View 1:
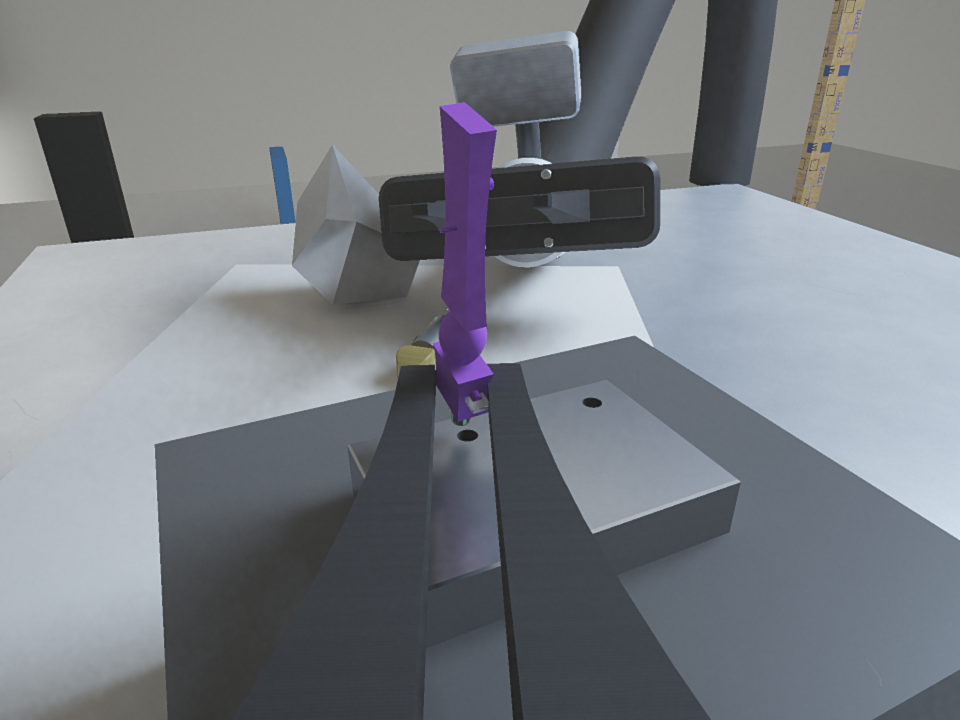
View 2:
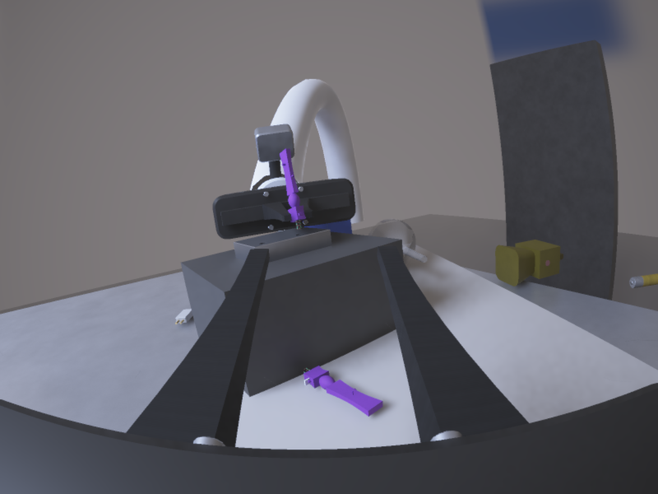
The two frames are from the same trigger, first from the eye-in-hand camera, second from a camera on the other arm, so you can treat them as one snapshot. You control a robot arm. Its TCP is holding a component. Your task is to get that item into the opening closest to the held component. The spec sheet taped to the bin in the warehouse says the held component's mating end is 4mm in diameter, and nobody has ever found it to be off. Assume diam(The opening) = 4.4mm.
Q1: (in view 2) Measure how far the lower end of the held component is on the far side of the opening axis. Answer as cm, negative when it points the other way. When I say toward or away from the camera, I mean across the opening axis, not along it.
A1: 0.01
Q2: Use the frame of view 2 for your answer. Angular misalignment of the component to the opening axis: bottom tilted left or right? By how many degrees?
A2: right, 3 deg
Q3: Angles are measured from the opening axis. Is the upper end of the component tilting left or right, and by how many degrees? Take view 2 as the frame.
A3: Left, 3 degrees
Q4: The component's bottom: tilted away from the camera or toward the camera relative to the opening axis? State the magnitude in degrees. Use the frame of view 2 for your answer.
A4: toward, 13 deg
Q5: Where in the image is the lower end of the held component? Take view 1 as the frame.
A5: [461, 419]
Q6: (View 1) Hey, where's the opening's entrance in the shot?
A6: [467, 435]
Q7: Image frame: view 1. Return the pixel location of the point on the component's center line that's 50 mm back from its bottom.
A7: [465, 187]
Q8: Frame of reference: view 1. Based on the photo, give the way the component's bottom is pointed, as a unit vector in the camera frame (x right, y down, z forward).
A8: [-0.02, 0.75, 0.66]
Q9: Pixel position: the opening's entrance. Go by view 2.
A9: [298, 234]
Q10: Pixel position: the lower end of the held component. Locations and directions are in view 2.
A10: [299, 229]
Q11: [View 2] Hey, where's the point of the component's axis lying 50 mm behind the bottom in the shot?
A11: [287, 164]
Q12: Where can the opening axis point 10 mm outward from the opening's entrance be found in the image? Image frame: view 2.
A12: [296, 221]
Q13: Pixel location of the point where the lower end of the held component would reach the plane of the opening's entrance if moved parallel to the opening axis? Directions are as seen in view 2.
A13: [300, 234]
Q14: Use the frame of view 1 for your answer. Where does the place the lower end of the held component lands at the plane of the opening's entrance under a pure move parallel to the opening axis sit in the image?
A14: [461, 435]
